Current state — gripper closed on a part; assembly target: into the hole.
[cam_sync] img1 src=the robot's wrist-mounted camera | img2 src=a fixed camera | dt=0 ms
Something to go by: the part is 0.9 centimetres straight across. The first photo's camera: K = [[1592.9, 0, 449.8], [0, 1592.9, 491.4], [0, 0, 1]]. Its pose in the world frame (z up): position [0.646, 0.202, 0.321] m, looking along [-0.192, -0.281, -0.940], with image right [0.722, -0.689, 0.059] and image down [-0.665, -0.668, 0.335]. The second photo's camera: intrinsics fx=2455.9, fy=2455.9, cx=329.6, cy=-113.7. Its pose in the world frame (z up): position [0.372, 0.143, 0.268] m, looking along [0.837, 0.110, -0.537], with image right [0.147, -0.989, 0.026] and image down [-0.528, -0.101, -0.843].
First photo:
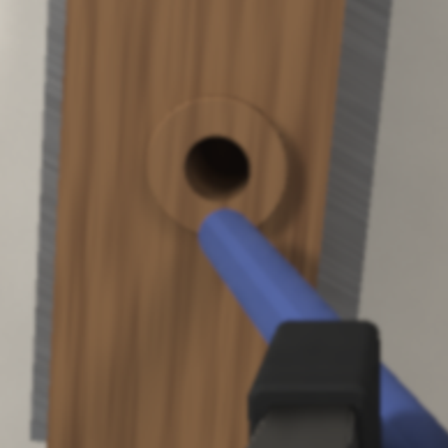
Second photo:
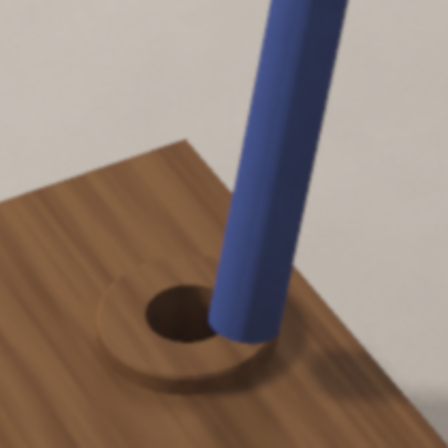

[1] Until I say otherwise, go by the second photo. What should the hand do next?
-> Tilt the part's rear end 9° left and 8° toward the camera, pivoting on its tip. Shift the part 7 mm left and 8 mm away from the camera. Then push it straight in.
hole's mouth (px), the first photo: x=217, y=169
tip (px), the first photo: x=226, y=236
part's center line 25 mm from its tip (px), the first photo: x=248, y=264
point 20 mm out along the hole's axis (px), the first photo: x=207, y=187
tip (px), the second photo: x=244, y=322
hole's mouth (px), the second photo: x=188, y=313
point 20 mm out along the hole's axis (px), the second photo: x=187, y=191
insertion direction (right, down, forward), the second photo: [-0.03, 0.84, 0.54]
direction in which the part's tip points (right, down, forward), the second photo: [-0.18, 0.90, 0.41]
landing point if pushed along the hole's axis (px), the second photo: x=244, y=354
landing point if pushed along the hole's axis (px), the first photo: x=228, y=230

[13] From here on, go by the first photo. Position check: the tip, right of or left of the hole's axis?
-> right

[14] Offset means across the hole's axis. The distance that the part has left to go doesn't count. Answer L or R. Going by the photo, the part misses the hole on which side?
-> R
